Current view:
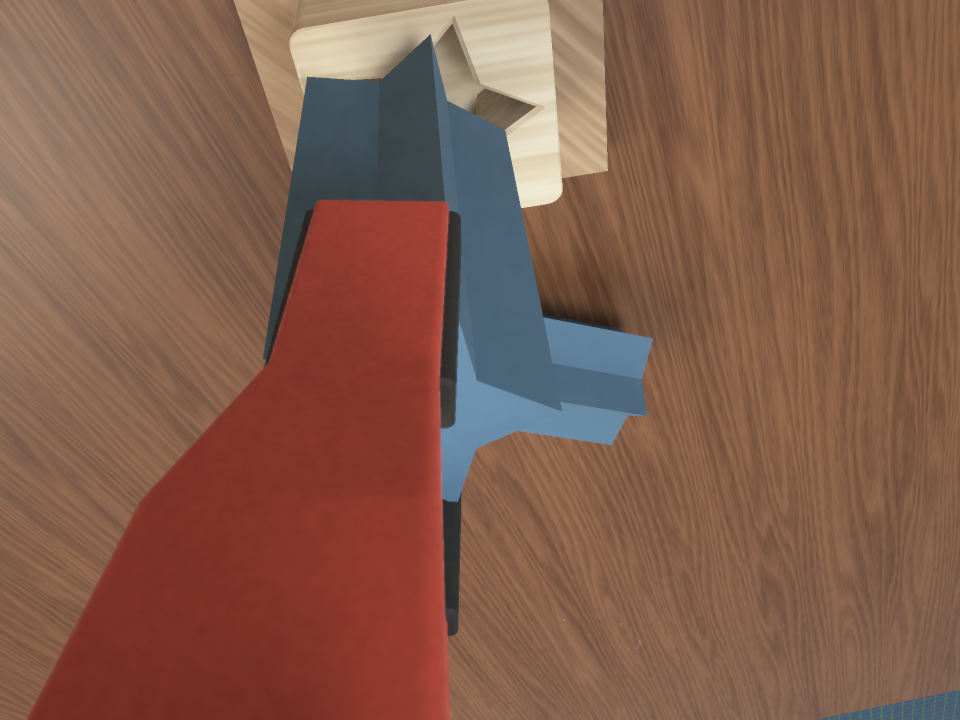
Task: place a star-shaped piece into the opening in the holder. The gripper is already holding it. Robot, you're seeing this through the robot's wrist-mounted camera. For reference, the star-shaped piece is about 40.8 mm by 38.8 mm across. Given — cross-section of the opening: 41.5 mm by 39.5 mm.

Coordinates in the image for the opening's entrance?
[436, 125]
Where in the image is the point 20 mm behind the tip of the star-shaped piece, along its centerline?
[402, 186]
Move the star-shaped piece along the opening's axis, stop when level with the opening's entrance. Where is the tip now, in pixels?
[400, 110]
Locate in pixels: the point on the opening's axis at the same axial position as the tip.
[438, 147]
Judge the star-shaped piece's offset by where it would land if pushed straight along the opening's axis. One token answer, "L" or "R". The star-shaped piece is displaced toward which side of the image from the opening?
L
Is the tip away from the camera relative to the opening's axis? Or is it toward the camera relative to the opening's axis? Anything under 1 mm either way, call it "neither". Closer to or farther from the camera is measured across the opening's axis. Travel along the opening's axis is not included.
Toward
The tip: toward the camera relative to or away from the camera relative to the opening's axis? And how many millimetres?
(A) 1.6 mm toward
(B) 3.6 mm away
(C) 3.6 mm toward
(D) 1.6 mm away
C
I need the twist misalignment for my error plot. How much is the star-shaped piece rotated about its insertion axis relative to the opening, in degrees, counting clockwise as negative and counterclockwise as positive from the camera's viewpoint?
-8°
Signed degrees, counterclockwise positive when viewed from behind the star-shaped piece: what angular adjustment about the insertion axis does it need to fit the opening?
+8
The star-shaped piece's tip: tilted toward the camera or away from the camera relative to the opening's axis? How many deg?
0°
